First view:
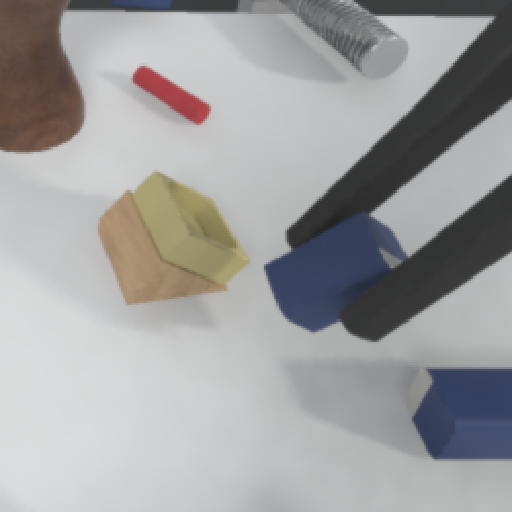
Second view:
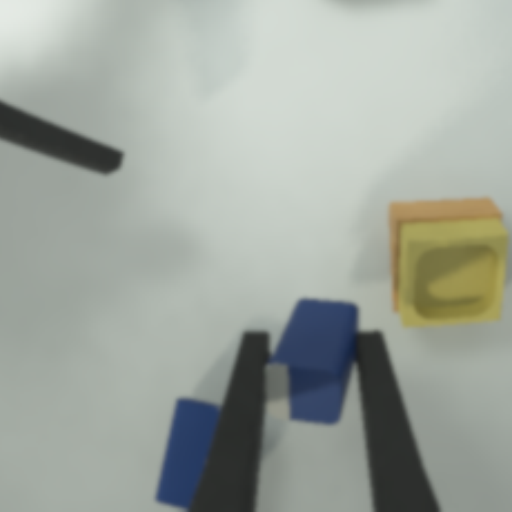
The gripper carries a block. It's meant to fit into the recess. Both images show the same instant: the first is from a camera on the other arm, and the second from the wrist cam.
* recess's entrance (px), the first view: [202, 214]
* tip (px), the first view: [289, 298]
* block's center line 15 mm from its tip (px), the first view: [341, 272]
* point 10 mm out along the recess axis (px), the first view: [226, 191]
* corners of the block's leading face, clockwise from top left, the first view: [261, 262], [296, 280], [318, 335], [281, 318]
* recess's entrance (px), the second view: [456, 283]
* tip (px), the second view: [327, 325]
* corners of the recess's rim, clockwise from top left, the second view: [416, 248], [500, 242], [493, 314], [412, 321]
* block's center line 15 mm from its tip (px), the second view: [315, 360]
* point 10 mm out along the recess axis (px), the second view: [464, 301]
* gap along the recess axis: 6 mm
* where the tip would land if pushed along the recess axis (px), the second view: [326, 313]
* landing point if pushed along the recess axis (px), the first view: [272, 312]

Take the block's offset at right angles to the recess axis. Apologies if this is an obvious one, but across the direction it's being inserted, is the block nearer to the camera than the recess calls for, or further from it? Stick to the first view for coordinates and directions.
nearer

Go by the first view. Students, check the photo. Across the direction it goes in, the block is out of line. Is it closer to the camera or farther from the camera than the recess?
Closer

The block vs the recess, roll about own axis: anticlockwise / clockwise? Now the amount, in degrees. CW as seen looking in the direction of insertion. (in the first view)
0°

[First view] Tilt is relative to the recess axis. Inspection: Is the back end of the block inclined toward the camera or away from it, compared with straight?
The back end is inclined 5° toward the camera.

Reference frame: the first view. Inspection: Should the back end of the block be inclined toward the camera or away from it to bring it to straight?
The back end should be inclined 5° away from the camera.

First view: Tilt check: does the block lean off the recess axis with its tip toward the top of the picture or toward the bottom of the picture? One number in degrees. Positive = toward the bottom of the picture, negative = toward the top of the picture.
-10
